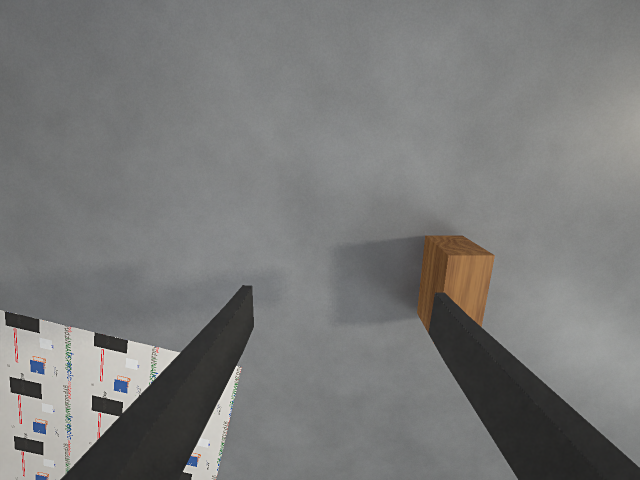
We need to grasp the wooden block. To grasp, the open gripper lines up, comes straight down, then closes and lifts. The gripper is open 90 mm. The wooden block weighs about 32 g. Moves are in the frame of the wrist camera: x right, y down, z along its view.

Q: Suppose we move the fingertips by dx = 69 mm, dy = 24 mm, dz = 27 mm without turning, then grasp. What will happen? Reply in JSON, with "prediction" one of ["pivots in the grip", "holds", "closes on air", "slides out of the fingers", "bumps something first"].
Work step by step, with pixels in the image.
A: Open fingertips: (378, 335) and (530, 341)
Their height above the table: 34 mm
Way in: clear.
The fingers overlap it by 4 mm from their tips.
Width at the pads: 24 mm
Once gripped, the pads press on it head-on.
Weight: about 32 g
Center of mass: (450, 288), 23 mm horizontally from the middle of where it's gripped
The pads can hold that.
Answer: {"prediction": "holds"}

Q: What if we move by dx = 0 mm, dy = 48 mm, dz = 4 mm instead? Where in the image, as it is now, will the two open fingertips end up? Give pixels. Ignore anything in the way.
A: (255, 396) and (428, 404)

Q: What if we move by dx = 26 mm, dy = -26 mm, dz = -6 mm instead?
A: (304, 256) and (492, 262)

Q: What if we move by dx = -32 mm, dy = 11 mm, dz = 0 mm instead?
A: (190, 328) and (368, 335)

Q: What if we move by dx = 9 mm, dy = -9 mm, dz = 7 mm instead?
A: (273, 286) and (444, 292)

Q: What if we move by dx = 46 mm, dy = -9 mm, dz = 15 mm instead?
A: (341, 284) and (503, 290)

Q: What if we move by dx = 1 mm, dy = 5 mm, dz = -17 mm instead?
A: (245, 327) and (447, 335)

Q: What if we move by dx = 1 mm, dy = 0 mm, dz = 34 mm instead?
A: (267, 294) and (411, 299)
